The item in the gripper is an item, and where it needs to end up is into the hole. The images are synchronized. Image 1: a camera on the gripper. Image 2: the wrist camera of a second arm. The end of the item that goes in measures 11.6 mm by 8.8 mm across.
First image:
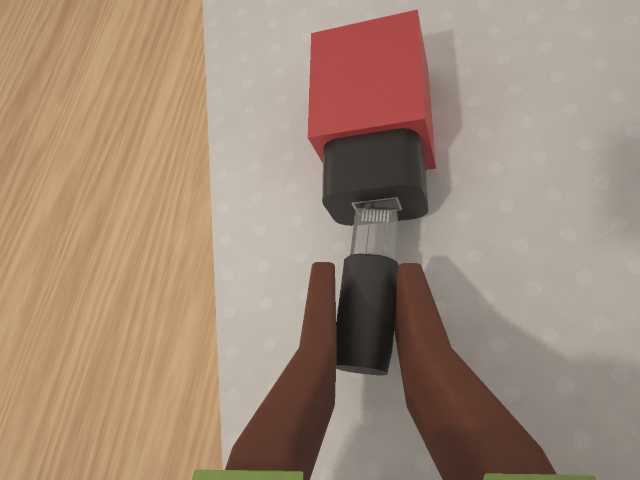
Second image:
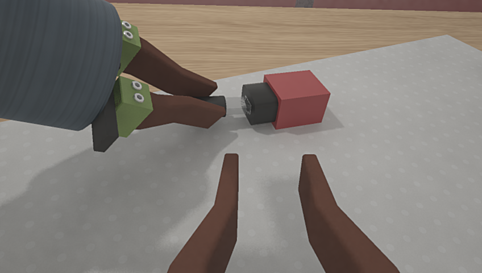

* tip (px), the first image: (377, 213)
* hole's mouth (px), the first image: (377, 206)
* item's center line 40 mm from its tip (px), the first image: (362, 352)
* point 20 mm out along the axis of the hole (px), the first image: (378, 271)
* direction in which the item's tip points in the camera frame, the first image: [0.14, -0.93, 0.35]
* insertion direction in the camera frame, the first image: [0.02, -0.92, 0.39]
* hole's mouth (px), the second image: (247, 104)
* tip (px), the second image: (244, 105)
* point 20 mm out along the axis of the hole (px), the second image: (221, 108)
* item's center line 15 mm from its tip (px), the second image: (224, 106)
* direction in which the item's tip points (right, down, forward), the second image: [0.98, -0.07, 0.20]
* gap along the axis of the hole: 2.1 mm
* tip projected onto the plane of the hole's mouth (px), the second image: (247, 104)
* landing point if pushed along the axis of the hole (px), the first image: (377, 206)
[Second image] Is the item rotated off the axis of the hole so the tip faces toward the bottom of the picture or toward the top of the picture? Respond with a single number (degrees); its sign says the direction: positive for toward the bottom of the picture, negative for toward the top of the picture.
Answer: 4.4
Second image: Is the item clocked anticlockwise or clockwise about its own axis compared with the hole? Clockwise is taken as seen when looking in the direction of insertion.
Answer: clockwise
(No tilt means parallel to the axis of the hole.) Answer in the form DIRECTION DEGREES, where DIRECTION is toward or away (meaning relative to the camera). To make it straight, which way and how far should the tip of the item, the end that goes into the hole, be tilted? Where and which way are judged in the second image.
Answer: away 5.3
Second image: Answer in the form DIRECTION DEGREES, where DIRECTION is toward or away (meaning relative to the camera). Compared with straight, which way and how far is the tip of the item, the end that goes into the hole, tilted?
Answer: toward 5.3
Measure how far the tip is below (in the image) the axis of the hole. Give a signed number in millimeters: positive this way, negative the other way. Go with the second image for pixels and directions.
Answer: 0.1
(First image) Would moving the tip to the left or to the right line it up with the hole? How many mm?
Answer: 0.0 mm
